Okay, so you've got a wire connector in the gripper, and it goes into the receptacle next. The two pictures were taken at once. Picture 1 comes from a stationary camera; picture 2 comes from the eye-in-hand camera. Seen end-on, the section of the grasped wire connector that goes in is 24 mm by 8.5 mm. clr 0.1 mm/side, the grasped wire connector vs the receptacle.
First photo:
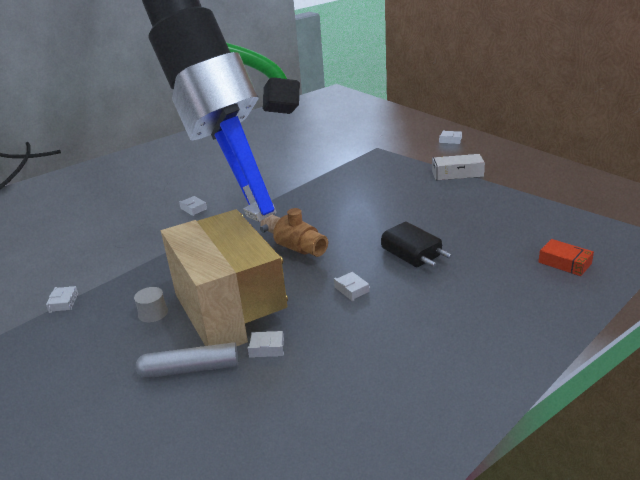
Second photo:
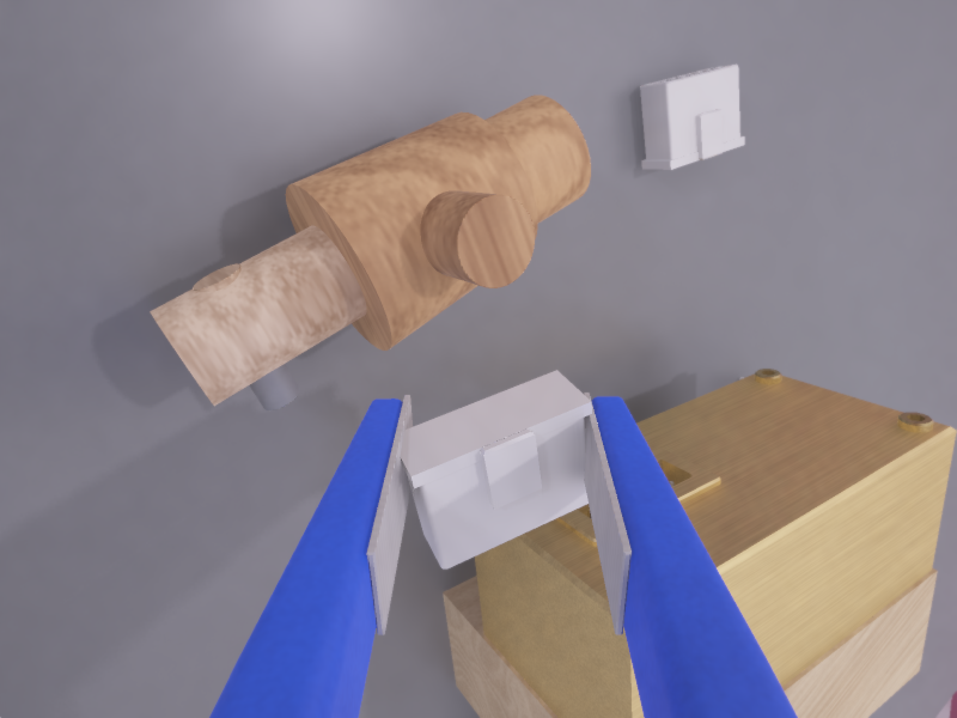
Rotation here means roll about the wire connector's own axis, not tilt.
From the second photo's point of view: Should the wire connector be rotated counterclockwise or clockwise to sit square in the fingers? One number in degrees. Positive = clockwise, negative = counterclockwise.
25
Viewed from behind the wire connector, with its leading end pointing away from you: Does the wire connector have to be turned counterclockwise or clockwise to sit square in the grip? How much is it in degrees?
Clockwise, 25°
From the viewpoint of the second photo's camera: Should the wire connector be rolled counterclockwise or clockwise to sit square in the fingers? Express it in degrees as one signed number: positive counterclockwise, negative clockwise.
-25
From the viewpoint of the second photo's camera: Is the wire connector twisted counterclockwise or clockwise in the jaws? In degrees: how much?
Counterclockwise, 25°
